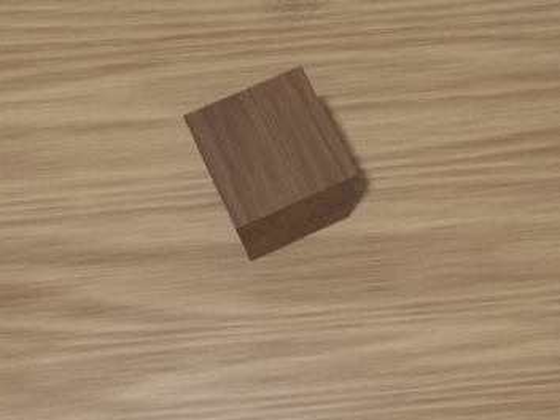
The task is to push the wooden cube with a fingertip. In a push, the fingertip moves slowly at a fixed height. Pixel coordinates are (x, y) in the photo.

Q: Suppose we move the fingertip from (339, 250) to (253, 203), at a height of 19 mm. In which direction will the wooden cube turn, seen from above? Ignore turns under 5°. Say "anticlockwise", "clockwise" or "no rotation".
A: clockwise
